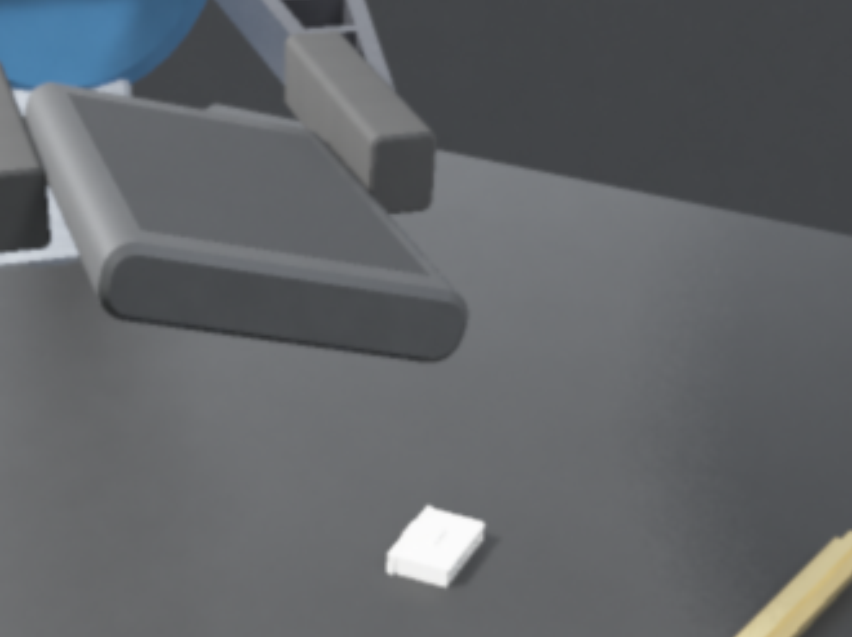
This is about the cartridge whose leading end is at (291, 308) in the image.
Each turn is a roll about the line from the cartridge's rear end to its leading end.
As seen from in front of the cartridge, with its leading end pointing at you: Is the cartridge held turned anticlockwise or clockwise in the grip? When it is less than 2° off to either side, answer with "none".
Clockwise
